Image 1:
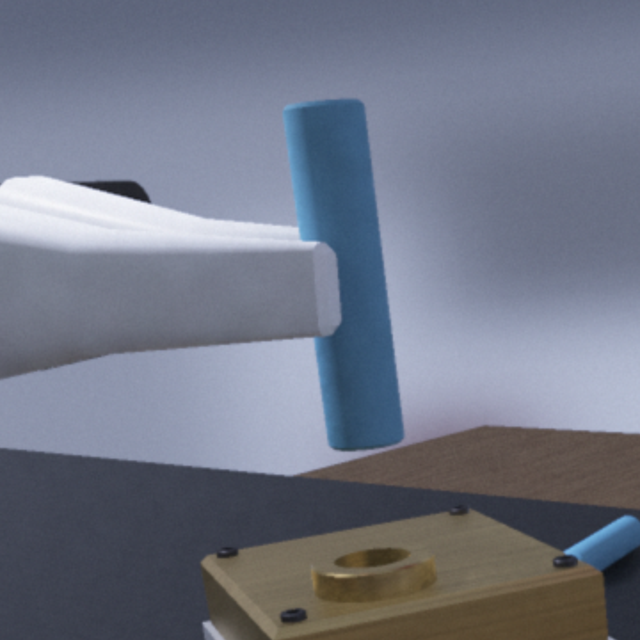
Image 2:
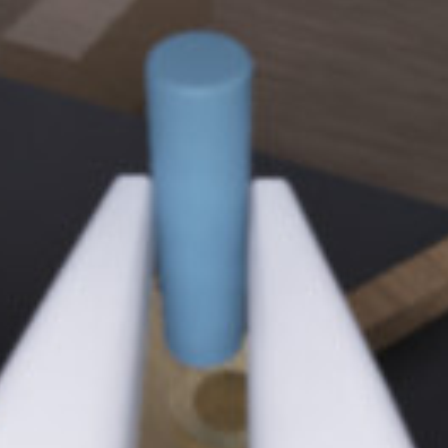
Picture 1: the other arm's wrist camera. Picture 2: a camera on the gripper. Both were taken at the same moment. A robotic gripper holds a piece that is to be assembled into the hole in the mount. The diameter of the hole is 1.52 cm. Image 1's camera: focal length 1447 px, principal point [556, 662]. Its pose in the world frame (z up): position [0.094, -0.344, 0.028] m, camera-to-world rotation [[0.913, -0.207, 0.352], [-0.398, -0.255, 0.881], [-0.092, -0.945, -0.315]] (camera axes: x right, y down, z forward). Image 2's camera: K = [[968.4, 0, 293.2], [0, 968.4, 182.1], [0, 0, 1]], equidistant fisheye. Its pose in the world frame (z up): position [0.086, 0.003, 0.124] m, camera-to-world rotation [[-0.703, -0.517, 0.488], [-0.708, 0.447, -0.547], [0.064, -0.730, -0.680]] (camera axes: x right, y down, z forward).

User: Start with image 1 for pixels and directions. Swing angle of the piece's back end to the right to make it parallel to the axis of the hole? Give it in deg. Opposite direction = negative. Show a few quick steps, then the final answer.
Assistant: Bottom at [367, 445]
50 mm back along its center line: [332, 176]
If it were straight, that would be at [331, 176]
The difference has a component of 1.4 px to the right
At about 5.44 px/mm, that's 1.4 / 5.44 = 0.3 mm
Its back end leans asin(0.3 / 50) = 0° that way
Answer: 0
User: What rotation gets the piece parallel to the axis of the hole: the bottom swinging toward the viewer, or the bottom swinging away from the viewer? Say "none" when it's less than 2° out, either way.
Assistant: none
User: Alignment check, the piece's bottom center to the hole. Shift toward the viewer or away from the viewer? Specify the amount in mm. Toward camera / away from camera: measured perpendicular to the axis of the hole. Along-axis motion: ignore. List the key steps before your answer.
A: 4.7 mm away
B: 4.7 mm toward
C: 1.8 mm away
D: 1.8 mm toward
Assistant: Image 1: bottom at [367, 445], hole at [372, 557]
Image 2: bottom at [204, 337], hole at [230, 400]
Let g be the gap along the axis, d the offset away from image 1's camera, and s the offset to the right in image 1
s ≈ 2.0 mm
In image 1 it looks 22.0 mm out along the axis: 0.97 g + 0.23 d = 22.0
In image 2 it looks -5.1 mm across the axis (right is positive): -0.88 d - 0.48 s = -5.1
Solving: g = 21.6 mm, d = 4.7 mm
Answer: B
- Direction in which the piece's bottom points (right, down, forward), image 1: [0.09, 0.95, 0.30]
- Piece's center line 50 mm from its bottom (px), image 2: [199, 128]
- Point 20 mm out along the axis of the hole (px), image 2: [232, 340]
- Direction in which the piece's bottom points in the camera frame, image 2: [-0.05, 0.73, 0.68]
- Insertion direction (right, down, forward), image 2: [-0.06, 0.73, 0.68]
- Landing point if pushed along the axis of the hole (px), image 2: [205, 402]
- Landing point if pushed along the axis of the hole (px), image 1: [381, 551]
